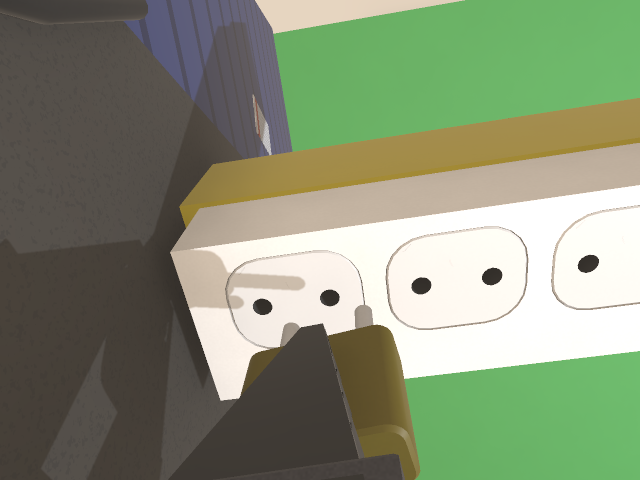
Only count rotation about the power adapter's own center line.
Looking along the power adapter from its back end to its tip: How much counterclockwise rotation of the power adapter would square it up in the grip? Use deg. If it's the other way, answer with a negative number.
-4
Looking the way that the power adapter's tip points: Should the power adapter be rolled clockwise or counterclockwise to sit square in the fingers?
clockwise
